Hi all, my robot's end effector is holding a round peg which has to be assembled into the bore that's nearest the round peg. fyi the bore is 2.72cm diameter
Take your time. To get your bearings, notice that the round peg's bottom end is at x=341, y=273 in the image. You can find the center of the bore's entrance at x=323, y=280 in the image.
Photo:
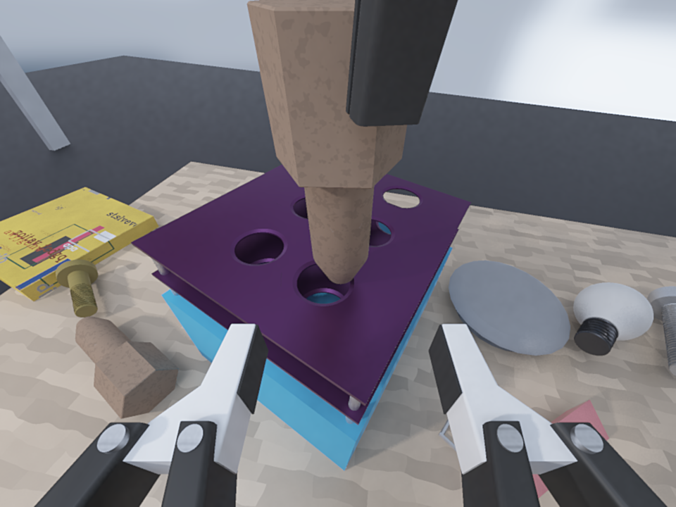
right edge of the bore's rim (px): x=350, y=281
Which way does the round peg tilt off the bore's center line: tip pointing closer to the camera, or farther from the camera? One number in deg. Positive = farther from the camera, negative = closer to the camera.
2
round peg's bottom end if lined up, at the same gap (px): x=323, y=276
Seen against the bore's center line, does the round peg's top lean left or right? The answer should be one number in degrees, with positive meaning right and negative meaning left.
-4
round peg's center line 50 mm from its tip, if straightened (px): x=347, y=184
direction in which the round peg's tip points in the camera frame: [0.00, 0.69, 0.72]
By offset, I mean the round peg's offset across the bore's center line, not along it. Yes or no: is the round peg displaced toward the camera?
No
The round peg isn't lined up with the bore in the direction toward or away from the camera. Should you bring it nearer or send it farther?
Nearer
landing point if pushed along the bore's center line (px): x=340, y=277
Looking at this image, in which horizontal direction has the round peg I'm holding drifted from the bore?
To the right.
